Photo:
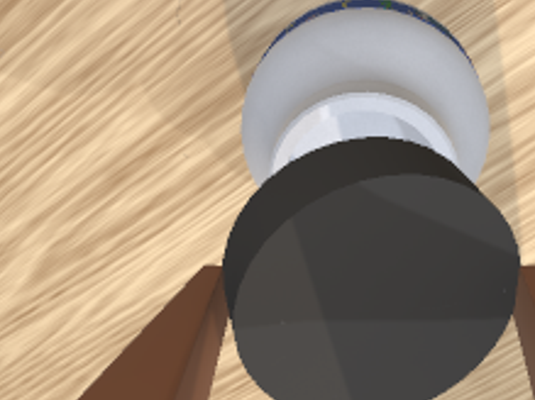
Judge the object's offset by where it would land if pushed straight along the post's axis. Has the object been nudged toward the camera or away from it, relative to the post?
Toward it

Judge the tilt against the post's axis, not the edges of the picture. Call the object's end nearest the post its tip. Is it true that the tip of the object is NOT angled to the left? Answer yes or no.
no
